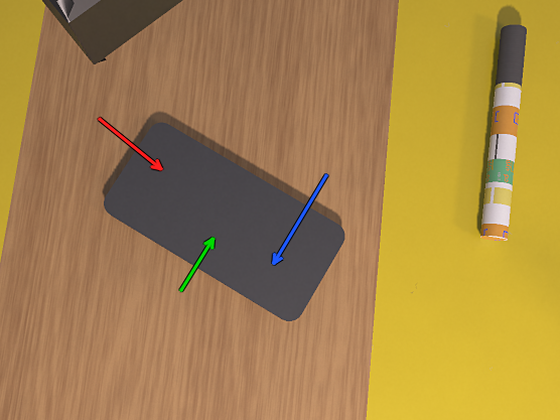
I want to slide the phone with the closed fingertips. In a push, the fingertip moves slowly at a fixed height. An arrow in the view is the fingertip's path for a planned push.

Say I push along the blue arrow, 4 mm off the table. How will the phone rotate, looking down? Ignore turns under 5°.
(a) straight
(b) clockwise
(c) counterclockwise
b
